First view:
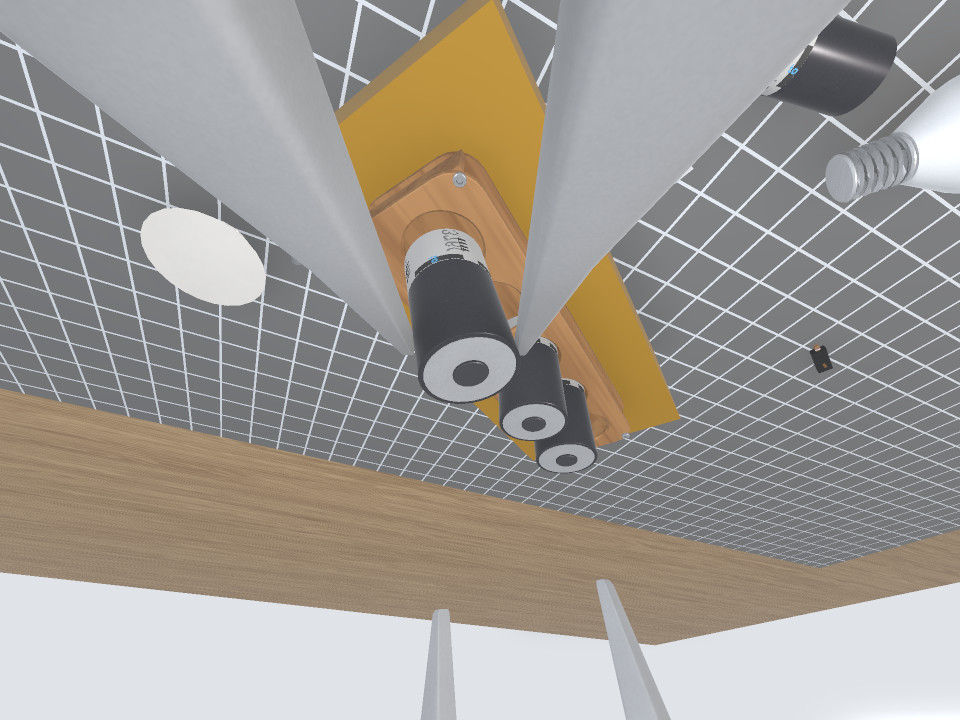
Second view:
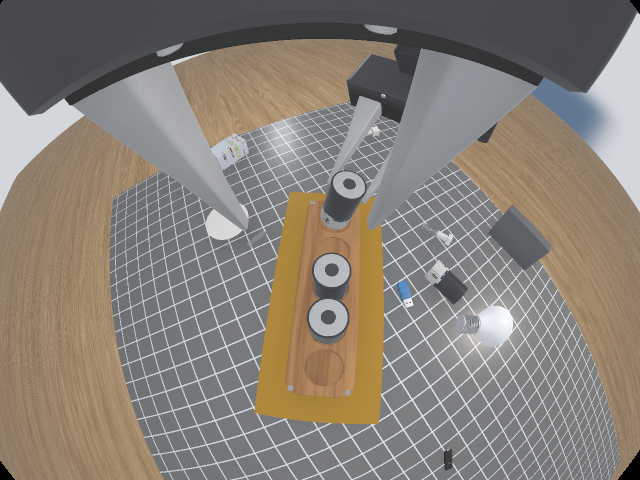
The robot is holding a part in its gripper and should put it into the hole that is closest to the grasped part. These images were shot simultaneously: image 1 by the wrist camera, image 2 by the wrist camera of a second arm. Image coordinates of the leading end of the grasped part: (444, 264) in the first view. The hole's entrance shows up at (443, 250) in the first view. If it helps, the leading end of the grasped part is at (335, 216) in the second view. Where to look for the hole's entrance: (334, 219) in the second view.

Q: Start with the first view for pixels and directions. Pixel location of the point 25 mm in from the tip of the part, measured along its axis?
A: (453, 301)

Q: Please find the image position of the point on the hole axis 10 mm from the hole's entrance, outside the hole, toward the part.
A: (441, 263)

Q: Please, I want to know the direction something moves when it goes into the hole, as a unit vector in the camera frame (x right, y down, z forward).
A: [0.01, -0.73, 0.69]

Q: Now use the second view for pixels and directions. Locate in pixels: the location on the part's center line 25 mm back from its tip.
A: (340, 204)

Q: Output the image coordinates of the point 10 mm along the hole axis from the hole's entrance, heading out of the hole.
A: (335, 214)

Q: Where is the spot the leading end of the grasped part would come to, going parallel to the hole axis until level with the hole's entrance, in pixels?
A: (334, 220)

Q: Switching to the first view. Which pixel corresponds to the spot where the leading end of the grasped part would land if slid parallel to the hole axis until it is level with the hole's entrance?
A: (445, 253)

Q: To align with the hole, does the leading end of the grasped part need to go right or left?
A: Left

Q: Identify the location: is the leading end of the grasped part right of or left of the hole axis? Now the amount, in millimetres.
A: 1.2 mm right

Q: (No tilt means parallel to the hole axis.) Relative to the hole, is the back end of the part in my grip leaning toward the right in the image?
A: Yes
